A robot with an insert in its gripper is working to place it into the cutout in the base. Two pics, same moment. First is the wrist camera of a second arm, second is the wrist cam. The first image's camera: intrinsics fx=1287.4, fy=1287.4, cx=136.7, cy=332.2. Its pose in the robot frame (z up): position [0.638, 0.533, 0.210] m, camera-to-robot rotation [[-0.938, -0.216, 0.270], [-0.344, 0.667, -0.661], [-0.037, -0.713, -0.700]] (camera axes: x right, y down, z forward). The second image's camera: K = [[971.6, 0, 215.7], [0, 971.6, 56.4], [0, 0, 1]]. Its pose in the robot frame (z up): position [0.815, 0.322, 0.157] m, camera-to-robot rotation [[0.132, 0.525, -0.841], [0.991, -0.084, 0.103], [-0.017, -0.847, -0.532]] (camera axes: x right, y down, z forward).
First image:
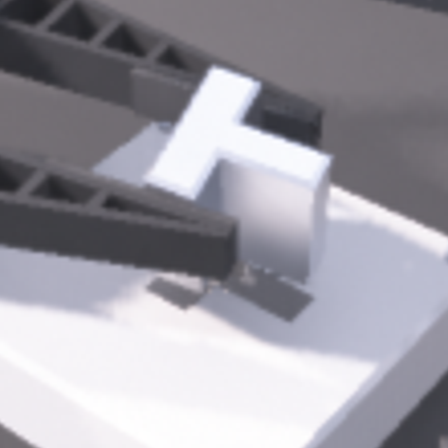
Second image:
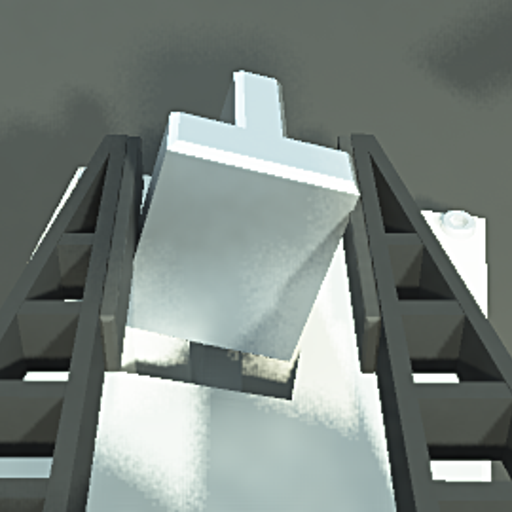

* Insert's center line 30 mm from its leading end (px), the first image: [249, 164]
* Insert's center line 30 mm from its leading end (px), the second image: [251, 148]
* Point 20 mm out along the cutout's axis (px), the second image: [217, 233]
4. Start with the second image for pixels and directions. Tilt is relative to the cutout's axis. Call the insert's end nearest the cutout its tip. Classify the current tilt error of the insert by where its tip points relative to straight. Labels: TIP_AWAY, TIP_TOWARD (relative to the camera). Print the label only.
TIP_TOWARD
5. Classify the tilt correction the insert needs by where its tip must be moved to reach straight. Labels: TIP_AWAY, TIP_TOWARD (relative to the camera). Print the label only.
TIP_AWAY
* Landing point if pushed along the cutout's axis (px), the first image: [250, 272]
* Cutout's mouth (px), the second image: [219, 316]
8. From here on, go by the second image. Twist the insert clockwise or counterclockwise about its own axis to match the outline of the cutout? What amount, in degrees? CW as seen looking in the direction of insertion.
Clockwise, 11 degrees
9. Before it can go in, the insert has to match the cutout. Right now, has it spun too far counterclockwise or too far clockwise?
counterclockwise
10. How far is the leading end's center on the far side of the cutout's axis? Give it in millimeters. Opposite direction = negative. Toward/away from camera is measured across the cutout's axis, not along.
0
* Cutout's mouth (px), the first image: [244, 280]
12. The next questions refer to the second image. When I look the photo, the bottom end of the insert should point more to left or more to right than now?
right
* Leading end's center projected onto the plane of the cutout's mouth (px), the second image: [203, 315]
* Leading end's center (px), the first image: [251, 248]
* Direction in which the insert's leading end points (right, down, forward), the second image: [-0.27, 0.86, 0.43]
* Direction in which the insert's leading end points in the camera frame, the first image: [0.09, 0.47, 0.88]
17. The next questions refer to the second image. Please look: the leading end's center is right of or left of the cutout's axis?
Left
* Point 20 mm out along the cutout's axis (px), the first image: [246, 206]
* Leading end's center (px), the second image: [202, 288]
